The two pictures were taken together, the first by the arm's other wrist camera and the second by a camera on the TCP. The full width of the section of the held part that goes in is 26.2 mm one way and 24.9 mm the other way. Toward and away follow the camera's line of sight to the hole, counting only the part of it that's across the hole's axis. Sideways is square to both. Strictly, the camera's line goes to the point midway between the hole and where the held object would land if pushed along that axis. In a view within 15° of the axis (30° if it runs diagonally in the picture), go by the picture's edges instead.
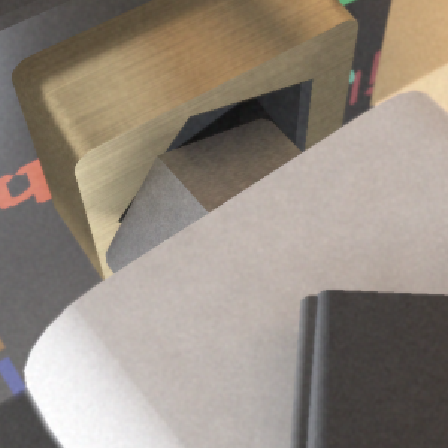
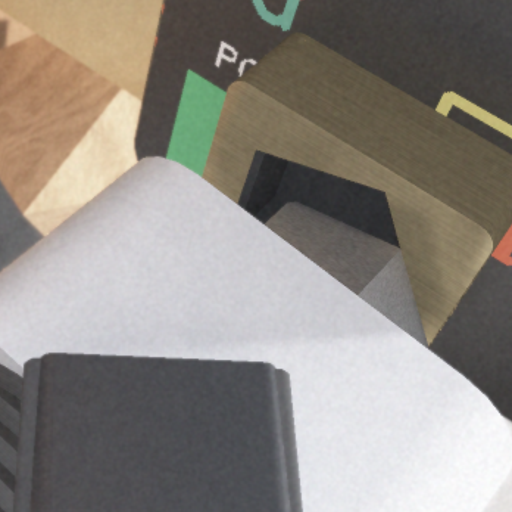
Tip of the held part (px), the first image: (195, 196)

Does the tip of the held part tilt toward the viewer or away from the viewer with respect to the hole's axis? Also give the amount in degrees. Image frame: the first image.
Away, 5 degrees

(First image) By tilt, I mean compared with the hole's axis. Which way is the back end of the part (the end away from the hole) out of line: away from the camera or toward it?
Toward it
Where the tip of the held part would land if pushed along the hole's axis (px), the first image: (185, 183)
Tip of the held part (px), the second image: (346, 282)
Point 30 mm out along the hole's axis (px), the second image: (189, 387)

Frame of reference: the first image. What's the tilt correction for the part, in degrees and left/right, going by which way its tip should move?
5° right

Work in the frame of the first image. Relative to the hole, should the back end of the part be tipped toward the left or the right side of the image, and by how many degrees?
Toward the left side, 5 degrees
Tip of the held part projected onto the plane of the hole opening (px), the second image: (354, 272)
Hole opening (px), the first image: (227, 161)
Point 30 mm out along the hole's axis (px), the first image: (363, 343)
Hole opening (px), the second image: (316, 246)

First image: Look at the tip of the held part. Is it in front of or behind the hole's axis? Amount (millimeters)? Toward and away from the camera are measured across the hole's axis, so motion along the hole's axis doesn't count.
In front, 1.9 mm

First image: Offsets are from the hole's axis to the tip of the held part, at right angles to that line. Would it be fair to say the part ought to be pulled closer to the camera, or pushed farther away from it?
pushed
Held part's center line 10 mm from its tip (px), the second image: (301, 329)
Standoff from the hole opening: 2.3 mm

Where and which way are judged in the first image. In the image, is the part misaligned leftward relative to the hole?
Yes

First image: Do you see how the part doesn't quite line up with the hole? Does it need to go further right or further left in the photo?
It needs to go further right.

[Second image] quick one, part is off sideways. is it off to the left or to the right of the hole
to the right

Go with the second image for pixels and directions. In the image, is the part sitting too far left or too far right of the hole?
Right
